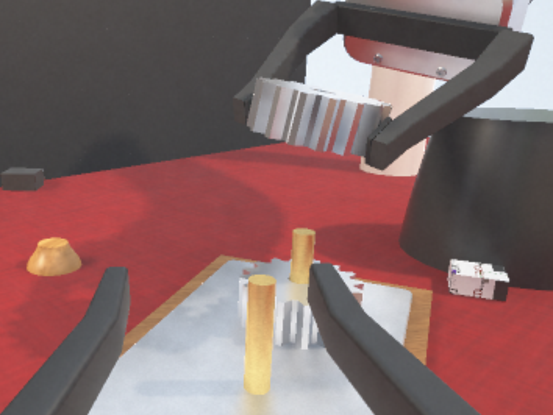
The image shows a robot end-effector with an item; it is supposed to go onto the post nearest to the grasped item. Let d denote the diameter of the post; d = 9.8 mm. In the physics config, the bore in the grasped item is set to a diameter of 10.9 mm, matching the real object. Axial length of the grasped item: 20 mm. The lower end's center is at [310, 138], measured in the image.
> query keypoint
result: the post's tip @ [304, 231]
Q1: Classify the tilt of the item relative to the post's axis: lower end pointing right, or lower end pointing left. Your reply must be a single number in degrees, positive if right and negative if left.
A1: -10.5

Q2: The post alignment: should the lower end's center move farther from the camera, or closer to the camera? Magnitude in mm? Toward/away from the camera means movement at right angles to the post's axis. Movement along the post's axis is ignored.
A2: Unclear from this view: probably between 7 mm closer and 3 mm farther. I'd look again from closer, or from another side.

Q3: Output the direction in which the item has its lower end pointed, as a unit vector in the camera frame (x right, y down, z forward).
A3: [-0.17, 0.93, 0.33]

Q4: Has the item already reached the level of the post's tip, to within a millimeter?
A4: no

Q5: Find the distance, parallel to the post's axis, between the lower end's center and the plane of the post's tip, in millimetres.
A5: 42 mm

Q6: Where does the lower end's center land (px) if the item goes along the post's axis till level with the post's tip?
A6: [304, 231]

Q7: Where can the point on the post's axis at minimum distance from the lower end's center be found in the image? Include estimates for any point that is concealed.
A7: [310, 138]
